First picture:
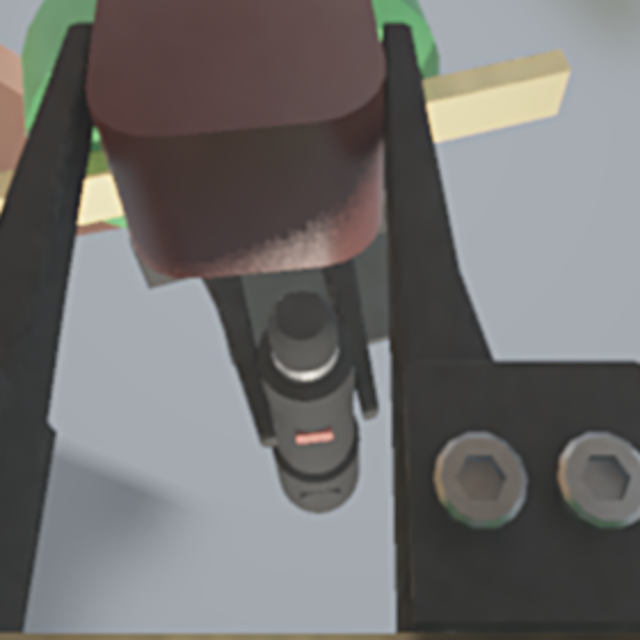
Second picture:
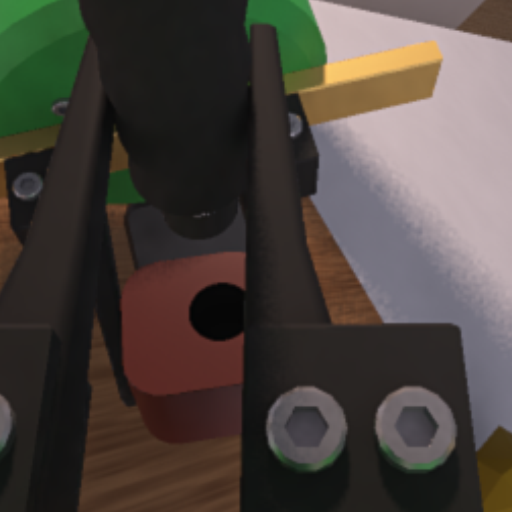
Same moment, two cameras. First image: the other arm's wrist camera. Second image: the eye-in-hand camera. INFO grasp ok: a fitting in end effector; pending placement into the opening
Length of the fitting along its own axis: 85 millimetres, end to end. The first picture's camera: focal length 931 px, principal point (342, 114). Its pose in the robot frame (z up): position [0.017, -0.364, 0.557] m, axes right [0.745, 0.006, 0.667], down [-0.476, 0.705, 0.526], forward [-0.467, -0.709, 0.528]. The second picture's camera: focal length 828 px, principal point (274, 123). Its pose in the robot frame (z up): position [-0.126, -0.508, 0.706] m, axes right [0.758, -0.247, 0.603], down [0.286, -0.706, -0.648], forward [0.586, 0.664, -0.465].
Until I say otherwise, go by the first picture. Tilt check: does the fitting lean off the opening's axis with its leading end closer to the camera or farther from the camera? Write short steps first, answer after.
Leading end at (301, 315)
50 mm back along its center line: (313, 421)
If it were straight, that would be at (315, 461)
The difference has a component of 38.2 px farther from the camera
At about 5.19 px/mm, that's 38.2 / 5.19 = 7.4 mm
Its back end leans asin(7.4 / 50) = 9° that way, so its leading end points closer to the camera
Final answer: closer
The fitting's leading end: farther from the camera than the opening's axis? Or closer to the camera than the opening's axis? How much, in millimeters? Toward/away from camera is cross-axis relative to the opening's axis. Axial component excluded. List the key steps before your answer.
Leading end at (301, 315), opening at (290, 178)
Gap along the axis ≈ 37.7 mm
Pushed straight in, it lands at (284, 140)
Its miss has a component of 38.6 px farther from the camera
Scale that way ≈ 6.7 px/mm
Offset = 38.6 / 6.7 = 5.8 mm
Final answer: 5.8 mm farther
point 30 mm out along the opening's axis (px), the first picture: (303, 321)
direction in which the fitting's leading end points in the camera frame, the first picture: [-0.01, -0.58, -0.82]
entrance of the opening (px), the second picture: (221, 311)
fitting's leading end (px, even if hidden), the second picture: (201, 214)
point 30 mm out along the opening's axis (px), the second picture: (204, 212)
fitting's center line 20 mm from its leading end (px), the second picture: (188, 136)
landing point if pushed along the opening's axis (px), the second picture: (223, 341)
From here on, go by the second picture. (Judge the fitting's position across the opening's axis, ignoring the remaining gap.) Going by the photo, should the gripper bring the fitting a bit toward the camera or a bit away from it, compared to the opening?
A bit away from the camera, 5.7 mm.
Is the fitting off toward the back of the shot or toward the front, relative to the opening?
Toward the front
